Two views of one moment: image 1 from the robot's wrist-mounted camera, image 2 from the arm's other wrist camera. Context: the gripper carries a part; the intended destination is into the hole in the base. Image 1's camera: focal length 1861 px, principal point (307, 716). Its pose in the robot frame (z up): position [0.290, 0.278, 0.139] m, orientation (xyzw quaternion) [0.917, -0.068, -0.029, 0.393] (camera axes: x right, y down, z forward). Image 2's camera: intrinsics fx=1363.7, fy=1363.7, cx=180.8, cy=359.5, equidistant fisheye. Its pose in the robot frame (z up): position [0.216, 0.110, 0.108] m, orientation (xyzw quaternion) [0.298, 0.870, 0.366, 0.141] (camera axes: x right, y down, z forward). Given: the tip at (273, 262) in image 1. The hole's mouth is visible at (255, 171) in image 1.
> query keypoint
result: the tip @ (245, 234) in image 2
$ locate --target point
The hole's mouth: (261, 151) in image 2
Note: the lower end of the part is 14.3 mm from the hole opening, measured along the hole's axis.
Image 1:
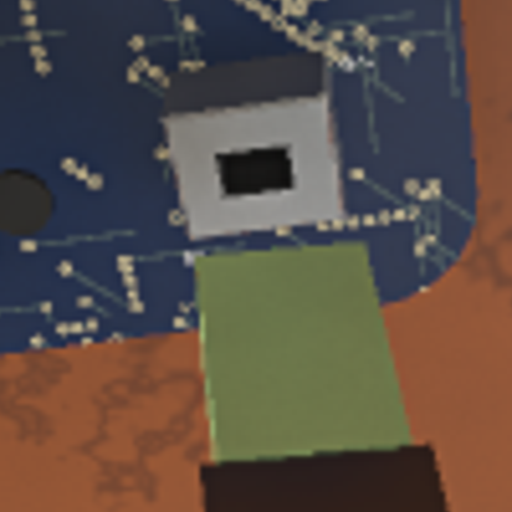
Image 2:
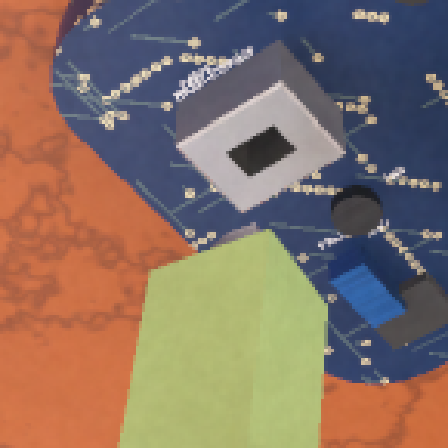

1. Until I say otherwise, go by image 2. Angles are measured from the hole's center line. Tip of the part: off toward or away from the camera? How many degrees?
Toward, 3°

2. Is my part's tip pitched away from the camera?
No.

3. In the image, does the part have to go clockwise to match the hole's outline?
No.

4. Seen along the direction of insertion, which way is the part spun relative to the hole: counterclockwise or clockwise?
It's spun clockwise.

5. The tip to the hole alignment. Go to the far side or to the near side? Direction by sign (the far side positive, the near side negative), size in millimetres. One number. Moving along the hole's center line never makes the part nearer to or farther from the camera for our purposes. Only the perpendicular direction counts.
0

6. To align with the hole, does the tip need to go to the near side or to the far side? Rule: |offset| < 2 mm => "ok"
ok

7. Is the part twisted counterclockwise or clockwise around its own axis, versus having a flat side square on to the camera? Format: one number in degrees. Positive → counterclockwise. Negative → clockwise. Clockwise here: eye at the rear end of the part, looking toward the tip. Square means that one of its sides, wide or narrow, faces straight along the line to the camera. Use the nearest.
35

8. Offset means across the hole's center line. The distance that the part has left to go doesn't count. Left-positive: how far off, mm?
2 mm

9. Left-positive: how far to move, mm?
-2 mm

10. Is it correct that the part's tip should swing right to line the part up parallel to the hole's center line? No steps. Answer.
no

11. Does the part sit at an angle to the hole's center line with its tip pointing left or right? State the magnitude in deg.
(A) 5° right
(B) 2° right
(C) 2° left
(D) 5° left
A
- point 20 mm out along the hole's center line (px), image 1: (251, 292)
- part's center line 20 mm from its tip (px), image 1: (296, 396)
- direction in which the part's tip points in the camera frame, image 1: [-0.11, -0.71, 0.69]
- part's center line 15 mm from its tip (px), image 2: (233, 338)
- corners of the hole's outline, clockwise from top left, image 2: (225, 153), (273, 124), (297, 150), (249, 178)
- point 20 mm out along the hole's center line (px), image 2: (264, 267)
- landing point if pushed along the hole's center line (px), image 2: (244, 154)
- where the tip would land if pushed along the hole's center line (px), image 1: (275, 177)

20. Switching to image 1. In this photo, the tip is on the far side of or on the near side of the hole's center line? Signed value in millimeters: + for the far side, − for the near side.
1
